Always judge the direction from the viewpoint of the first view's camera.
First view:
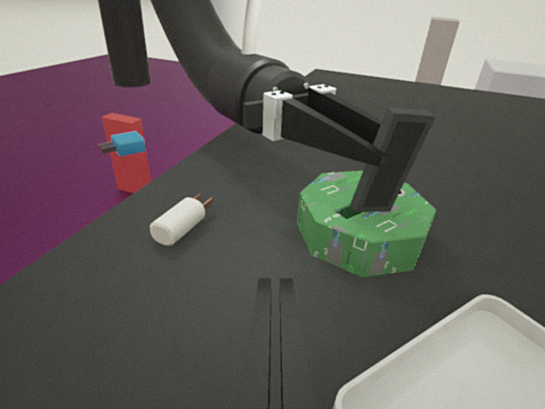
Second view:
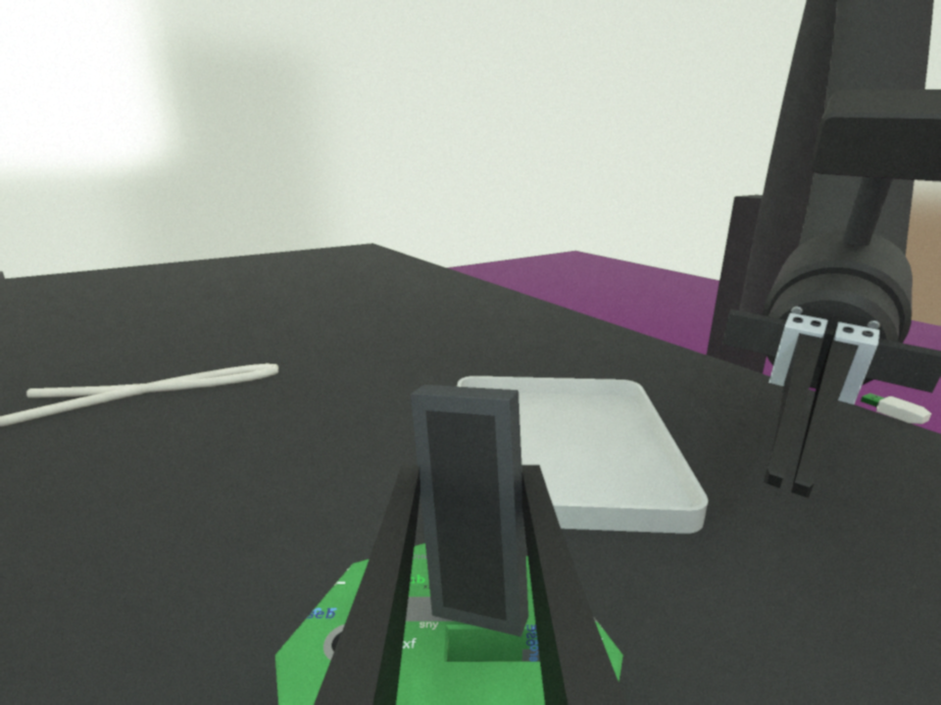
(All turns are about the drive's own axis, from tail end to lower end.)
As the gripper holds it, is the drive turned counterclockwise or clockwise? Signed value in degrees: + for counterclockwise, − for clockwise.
-21

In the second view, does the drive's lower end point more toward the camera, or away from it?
away
